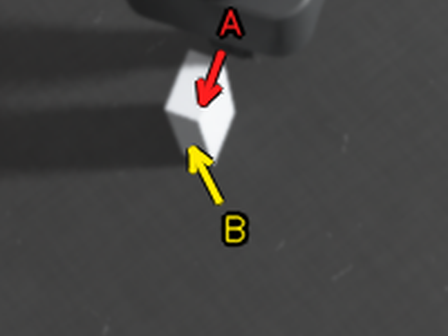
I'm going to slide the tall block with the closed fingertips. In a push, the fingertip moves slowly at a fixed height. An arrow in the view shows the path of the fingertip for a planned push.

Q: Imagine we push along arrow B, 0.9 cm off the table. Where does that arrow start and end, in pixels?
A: From (218, 201) to (192, 150)

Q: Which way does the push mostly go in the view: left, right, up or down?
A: up

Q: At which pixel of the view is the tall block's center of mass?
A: (201, 110)

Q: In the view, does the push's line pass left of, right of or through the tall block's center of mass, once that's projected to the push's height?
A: Left of it

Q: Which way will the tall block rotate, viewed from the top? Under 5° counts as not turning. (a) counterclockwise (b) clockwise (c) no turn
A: b
